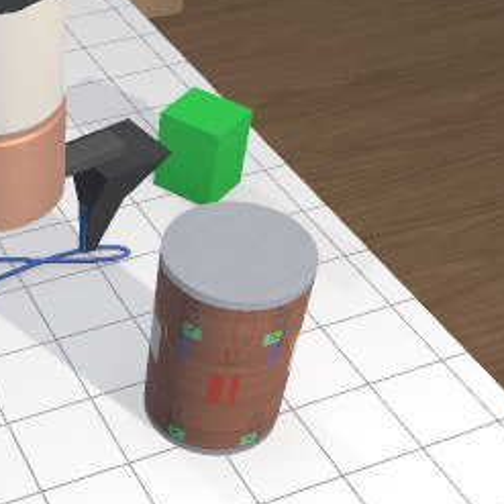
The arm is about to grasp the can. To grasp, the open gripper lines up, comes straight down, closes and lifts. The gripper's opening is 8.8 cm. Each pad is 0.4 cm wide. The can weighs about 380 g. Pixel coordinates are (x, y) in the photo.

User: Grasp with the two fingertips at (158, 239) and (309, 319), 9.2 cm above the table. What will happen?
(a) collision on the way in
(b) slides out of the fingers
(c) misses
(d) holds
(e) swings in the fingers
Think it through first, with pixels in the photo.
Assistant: Way in: clear.
The fingers overlap it by 1.8 cm from their tips.
Width at the pads: 7.3 cm
Once gripped, the pads press on it head-on.
Weight: about 380 g
Center of mass: (223, 332), 0.3 cm horizontally from the middle of where it's gripped
The pads can hold that.
Answer: d
